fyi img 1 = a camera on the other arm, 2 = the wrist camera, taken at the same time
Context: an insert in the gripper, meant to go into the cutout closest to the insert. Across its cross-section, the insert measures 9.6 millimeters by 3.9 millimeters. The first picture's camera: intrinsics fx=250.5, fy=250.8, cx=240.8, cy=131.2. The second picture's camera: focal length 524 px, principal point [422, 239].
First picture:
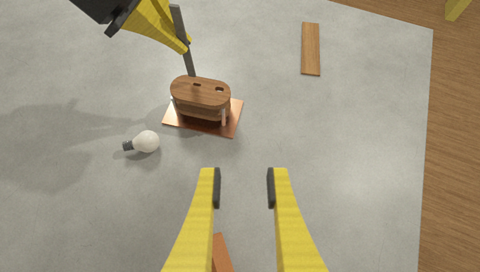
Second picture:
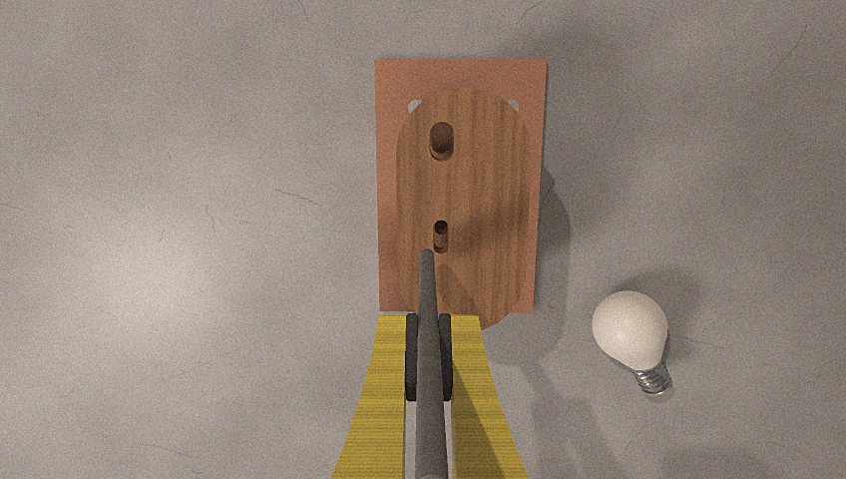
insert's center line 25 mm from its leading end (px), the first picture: [188, 59]
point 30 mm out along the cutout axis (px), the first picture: [193, 65]
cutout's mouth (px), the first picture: [196, 84]
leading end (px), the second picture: [426, 265]
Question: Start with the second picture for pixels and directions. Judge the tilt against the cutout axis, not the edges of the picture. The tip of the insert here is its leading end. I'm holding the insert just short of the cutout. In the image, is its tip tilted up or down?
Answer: Up
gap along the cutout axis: 9.1 mm
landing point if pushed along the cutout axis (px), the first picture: [193, 81]
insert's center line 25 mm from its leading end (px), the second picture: [427, 300]
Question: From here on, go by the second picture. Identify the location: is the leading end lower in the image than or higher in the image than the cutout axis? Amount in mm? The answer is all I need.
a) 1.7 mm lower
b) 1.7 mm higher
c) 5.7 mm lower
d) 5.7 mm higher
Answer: c
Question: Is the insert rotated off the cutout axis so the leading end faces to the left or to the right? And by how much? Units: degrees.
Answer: 2.0° left
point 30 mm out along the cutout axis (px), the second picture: [440, 268]
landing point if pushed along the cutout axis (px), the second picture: [427, 256]
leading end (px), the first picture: [192, 75]
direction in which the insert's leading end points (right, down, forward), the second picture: [0.00, -0.28, 0.96]
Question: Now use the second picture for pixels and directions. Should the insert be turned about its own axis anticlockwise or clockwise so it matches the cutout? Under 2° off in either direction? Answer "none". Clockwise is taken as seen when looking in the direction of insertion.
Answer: none
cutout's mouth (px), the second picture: [441, 237]
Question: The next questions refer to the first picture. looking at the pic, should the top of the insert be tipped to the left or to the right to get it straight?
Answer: right
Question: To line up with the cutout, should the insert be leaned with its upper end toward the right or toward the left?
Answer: Its upper end should be leaned toward the right.
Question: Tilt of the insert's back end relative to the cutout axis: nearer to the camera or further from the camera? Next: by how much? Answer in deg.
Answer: 0.9° nearer
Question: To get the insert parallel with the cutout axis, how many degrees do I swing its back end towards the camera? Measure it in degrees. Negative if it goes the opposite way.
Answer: -0.9
